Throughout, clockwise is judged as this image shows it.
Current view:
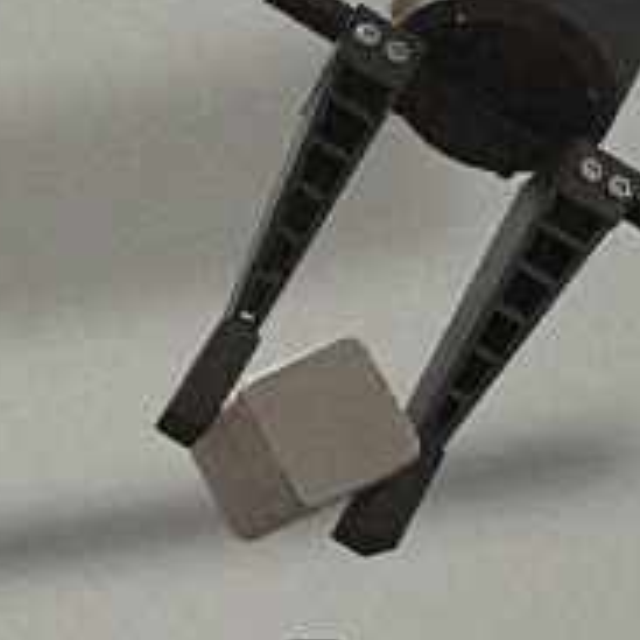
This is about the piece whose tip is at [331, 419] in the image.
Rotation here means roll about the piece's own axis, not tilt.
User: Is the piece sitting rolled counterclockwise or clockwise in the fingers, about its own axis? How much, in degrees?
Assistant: 32° clockwise
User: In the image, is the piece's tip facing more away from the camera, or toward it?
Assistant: Toward
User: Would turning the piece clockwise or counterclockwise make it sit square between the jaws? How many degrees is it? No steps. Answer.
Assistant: 32° counterclockwise
